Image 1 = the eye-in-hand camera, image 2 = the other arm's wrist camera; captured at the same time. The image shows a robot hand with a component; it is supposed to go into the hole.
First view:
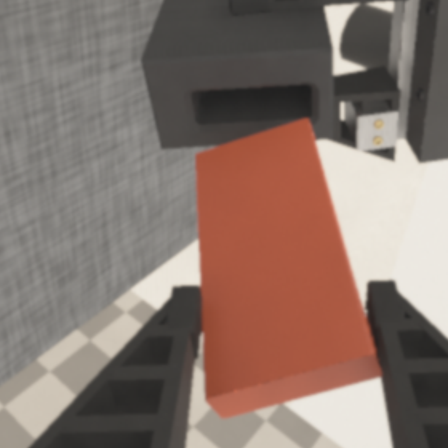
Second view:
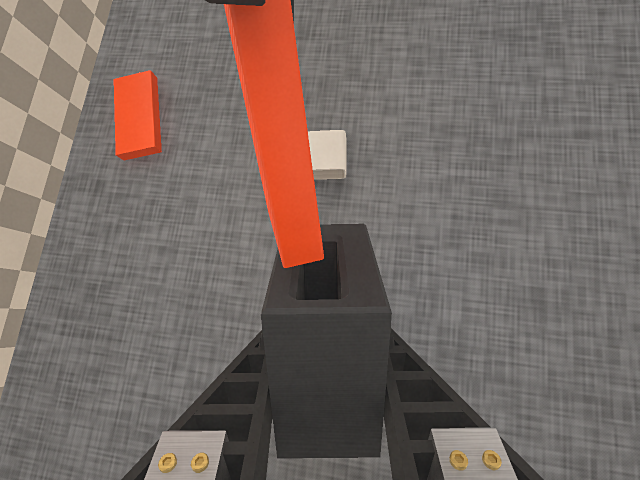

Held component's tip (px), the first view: (256, 148)
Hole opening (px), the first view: (252, 108)
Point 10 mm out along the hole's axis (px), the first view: (251, 125)
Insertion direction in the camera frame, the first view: [-0.01, -0.61, 0.79]
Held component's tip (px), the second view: (292, 231)
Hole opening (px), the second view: (319, 261)
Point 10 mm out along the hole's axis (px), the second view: (318, 234)
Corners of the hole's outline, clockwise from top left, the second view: (302, 237), (337, 236), (342, 295), (295, 295)
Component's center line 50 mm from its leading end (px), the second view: (260, 54)
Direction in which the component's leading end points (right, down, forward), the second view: [0.11, 0.85, 0.52]
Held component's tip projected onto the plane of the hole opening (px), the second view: (294, 263)
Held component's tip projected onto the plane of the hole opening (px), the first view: (256, 128)

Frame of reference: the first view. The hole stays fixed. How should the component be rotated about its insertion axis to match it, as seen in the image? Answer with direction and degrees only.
clockwise 14 degrees

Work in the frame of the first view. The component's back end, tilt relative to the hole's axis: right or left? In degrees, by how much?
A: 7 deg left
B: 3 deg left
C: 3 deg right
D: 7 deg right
D

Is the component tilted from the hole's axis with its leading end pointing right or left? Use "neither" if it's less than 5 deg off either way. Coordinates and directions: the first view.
Left

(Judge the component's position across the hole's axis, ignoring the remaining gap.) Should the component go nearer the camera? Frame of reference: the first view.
Yes

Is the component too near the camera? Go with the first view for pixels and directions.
No

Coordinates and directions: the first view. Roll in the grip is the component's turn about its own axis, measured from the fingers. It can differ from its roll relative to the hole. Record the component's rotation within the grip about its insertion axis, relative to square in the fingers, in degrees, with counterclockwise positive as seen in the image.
+15°

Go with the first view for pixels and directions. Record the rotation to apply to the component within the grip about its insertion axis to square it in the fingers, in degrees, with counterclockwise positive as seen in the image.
-15°

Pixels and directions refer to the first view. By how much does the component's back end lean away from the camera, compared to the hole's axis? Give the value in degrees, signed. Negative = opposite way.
5

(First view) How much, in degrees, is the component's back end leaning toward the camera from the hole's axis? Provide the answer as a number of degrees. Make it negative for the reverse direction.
-5
